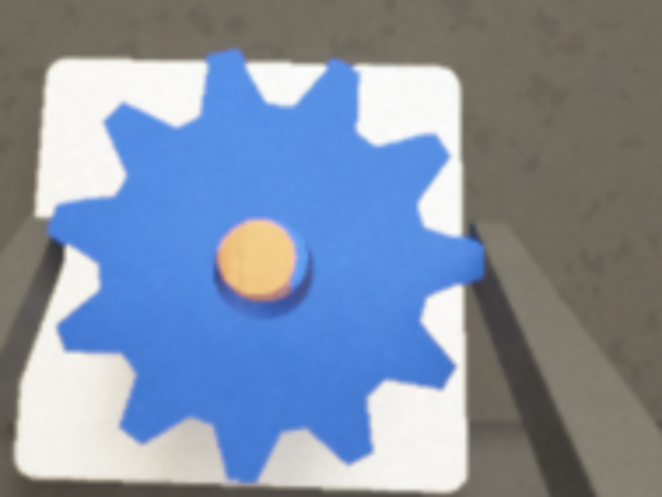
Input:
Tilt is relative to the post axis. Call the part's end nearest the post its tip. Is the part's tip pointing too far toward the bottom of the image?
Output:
No
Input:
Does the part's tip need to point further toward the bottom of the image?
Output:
Yes
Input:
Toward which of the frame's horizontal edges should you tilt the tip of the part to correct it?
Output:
Toward the bottom edge
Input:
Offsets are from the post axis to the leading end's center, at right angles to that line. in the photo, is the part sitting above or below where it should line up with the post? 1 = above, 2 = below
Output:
2
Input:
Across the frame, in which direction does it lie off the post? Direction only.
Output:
right
